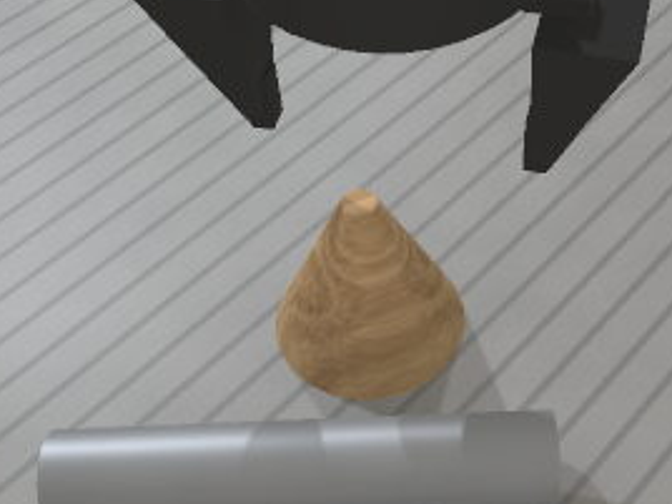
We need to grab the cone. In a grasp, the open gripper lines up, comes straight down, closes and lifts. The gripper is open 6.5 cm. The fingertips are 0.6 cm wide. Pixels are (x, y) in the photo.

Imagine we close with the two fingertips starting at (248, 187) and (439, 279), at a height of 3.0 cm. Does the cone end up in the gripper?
Yes.
